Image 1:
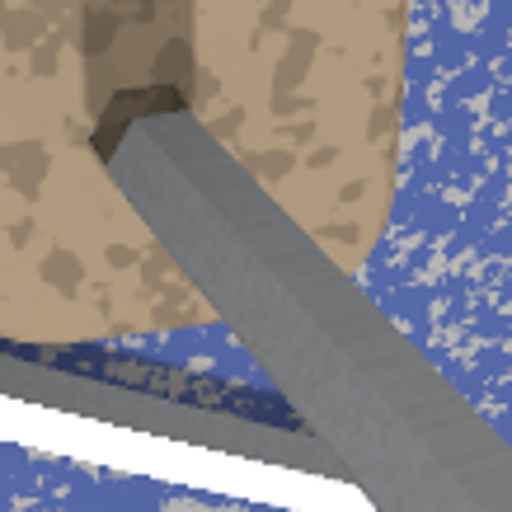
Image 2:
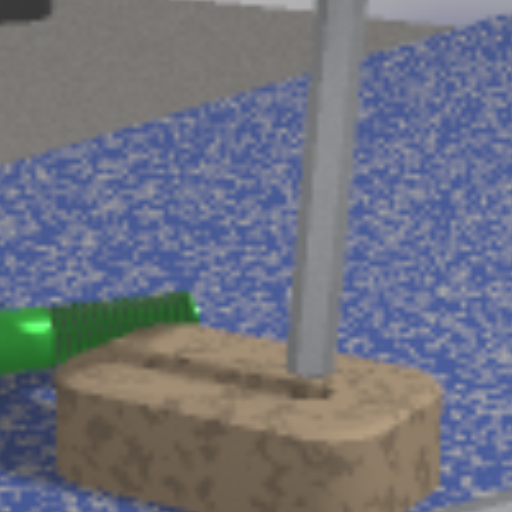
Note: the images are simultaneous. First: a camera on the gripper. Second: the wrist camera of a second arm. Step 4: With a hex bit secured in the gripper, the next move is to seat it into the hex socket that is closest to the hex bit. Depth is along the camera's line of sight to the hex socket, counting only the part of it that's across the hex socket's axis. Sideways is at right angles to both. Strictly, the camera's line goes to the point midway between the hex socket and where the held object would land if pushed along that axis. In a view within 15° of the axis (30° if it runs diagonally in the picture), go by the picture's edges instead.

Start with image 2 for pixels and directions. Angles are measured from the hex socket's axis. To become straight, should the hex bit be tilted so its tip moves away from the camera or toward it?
It should be tilted so its tip moves away from the camera.

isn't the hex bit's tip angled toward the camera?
yes

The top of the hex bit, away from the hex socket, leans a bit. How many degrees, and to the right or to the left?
4° to the right

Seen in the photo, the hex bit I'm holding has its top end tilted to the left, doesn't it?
No

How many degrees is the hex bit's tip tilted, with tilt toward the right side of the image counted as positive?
-4°
